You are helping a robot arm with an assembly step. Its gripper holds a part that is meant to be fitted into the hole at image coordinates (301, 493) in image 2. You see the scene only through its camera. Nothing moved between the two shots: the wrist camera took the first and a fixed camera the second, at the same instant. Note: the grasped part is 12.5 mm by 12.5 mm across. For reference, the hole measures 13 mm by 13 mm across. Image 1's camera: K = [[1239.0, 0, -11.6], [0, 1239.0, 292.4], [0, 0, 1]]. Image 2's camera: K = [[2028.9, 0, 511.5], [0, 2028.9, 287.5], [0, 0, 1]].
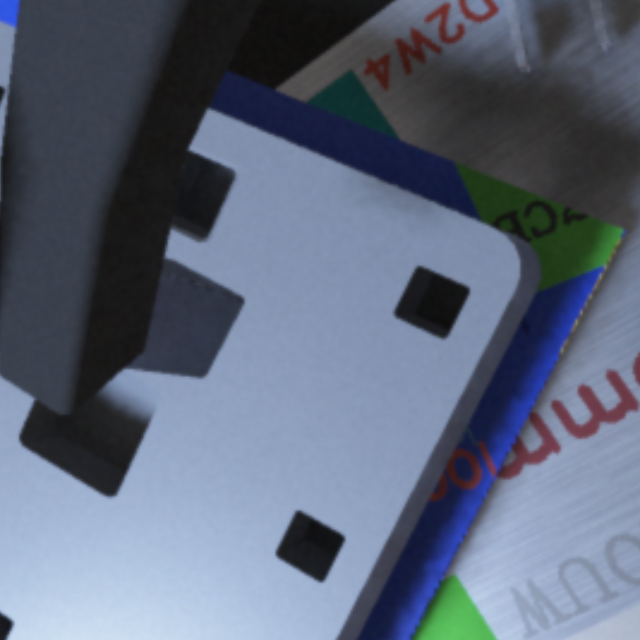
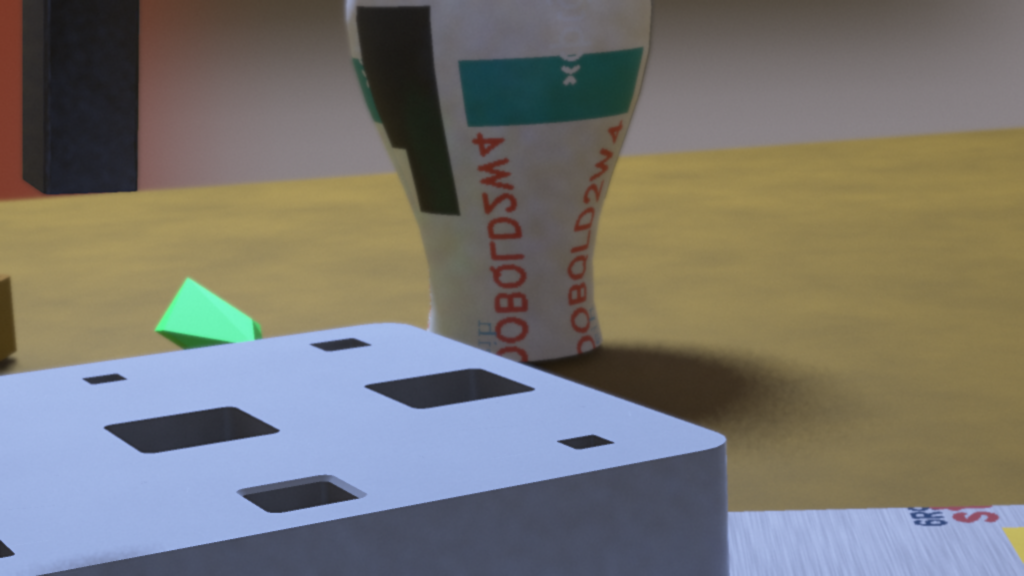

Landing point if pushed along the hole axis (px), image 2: [105, 501]
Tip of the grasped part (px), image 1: [186, 318]

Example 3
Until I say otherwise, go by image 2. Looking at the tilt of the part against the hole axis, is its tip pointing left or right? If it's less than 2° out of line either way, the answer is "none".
Left

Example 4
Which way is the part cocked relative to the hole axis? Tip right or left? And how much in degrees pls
Left, 5°
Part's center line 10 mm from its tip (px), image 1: [158, 312]
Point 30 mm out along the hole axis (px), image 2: [287, 275]
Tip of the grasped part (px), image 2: [79, 185]
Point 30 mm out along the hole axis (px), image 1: [119, 176]
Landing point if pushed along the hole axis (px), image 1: [278, 315]
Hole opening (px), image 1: [188, 191]
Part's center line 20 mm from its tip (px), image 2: [80, 33]
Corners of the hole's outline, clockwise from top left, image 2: [239, 490], [326, 475], [364, 495], [274, 512]
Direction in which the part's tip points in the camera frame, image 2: [-0.05, 0.97, 0.22]
